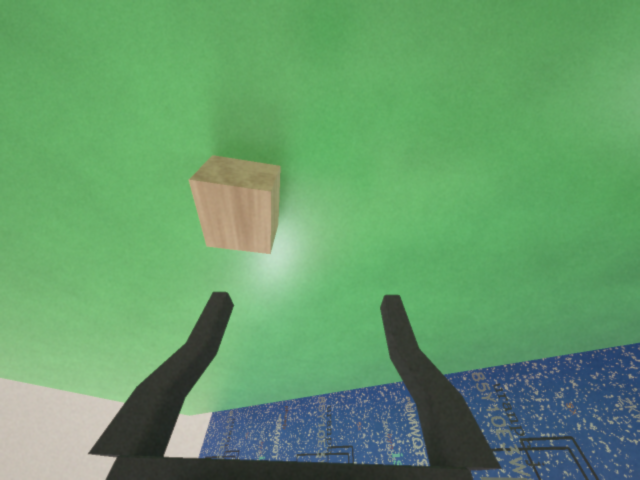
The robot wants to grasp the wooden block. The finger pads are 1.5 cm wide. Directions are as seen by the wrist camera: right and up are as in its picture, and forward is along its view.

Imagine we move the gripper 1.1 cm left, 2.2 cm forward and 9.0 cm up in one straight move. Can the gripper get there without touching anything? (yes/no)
no
